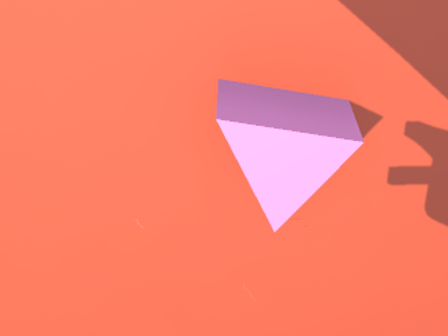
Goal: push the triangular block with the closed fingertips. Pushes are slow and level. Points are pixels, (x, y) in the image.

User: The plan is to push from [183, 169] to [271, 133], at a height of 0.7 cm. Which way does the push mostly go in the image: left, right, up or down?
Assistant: right

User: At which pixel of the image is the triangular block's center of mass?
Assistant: [282, 143]

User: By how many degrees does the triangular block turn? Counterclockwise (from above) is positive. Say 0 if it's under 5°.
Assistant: 0
